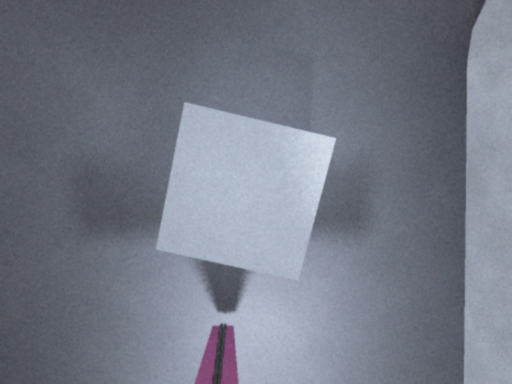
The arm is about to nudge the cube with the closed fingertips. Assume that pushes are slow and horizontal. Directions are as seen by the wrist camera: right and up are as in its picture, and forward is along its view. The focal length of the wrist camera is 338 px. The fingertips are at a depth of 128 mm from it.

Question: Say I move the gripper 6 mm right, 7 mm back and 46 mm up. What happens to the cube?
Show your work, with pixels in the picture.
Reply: The push goes from [224, 337] to [239, 219].
In the picture, it goes mostly up.
The center of mass is at [245, 184].
The push's line passes through the center of mass.
Pushing up, through the center of mass, slides it with almost no turn.
Answer: It slides along with almost no turn.

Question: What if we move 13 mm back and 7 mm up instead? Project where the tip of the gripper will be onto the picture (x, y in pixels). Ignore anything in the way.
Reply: [220, 333]
